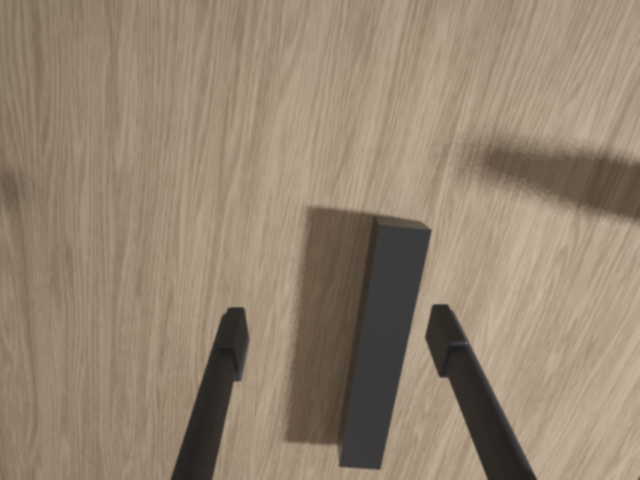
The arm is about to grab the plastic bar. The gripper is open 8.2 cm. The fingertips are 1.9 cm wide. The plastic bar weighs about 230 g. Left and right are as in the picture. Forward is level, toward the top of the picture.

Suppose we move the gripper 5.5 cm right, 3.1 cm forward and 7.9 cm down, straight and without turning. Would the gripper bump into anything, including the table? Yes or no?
No

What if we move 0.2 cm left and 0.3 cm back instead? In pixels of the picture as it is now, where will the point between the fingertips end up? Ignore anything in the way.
(334, 328)

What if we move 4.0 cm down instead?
(333, 285)

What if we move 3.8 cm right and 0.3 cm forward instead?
(420, 315)

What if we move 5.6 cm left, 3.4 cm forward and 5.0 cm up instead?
(153, 309)

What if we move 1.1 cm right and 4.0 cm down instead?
(352, 286)

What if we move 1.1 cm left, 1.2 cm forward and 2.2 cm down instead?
(314, 280)

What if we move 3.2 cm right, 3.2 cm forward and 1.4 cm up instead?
(422, 268)

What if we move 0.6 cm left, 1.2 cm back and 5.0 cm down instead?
(322, 297)
